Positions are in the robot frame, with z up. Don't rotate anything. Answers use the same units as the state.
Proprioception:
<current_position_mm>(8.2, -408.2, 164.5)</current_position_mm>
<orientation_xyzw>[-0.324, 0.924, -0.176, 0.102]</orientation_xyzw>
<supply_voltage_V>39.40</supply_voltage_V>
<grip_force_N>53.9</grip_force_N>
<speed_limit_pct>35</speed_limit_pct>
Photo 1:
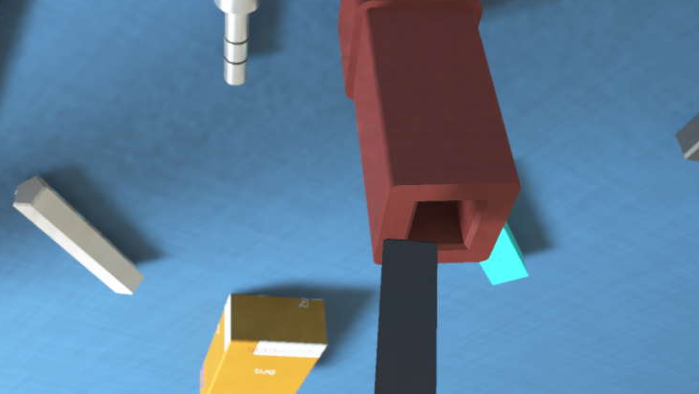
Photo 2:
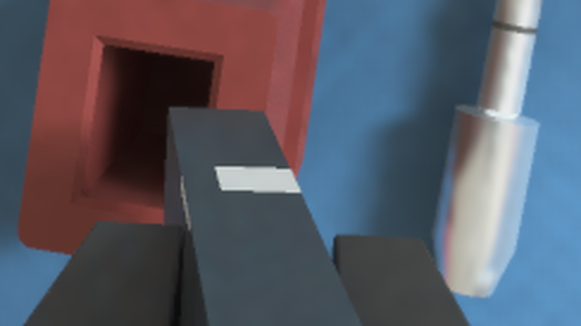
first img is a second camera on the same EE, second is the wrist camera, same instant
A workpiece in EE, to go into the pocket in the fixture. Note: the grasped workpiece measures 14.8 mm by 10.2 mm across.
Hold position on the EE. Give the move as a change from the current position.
(0.0, 0.0, 0.0)
